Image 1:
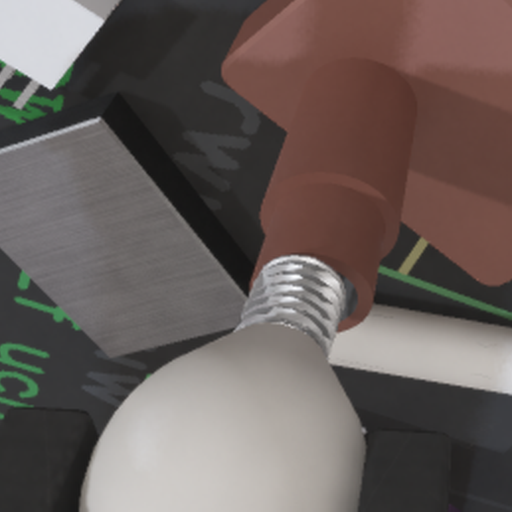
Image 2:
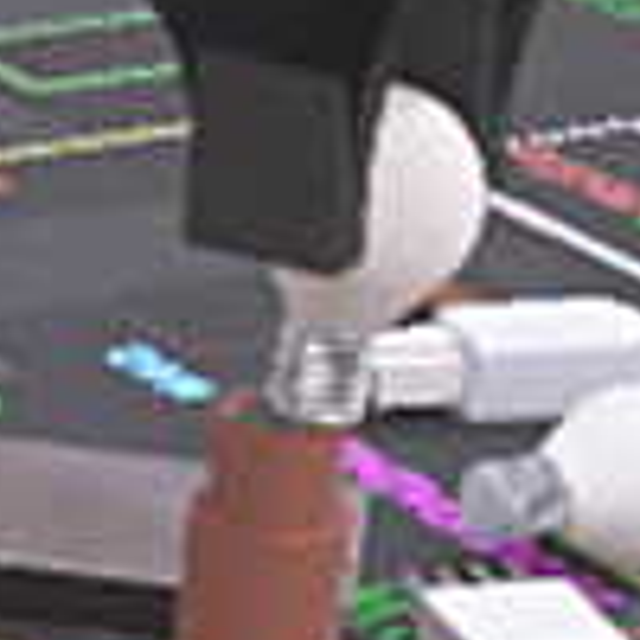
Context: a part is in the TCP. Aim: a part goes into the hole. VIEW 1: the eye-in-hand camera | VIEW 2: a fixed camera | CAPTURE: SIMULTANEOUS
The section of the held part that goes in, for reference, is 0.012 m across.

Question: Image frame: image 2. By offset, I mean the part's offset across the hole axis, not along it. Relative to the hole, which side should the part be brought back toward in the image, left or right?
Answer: Left
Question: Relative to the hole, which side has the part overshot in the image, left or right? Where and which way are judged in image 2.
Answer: Right
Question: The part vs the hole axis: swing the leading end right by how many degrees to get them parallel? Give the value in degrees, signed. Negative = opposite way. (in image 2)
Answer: 7
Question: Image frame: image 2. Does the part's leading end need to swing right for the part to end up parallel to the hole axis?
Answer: yes
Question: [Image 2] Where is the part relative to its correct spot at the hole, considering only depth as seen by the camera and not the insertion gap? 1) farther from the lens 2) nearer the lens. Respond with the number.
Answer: 2
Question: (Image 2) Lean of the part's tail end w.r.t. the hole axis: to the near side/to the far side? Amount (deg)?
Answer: near side, 1°
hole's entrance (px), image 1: x=311, y=295
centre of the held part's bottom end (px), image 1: x=302, y=287
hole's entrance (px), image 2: x=282, y=412
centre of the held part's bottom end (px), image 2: x=313, y=404
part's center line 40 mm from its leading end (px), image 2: x=391, y=101
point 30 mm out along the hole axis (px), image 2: x=309, y=181
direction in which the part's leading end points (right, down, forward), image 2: [-0.17, 0.87, 0.46]
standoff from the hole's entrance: 1.8 mm
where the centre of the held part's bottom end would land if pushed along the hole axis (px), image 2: x=311, y=418
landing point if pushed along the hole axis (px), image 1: x=305, y=276
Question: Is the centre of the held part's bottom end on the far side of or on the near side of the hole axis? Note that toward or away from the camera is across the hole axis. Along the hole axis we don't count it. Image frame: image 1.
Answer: near side
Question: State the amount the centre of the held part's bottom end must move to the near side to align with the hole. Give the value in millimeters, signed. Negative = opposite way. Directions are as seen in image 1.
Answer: -3.5
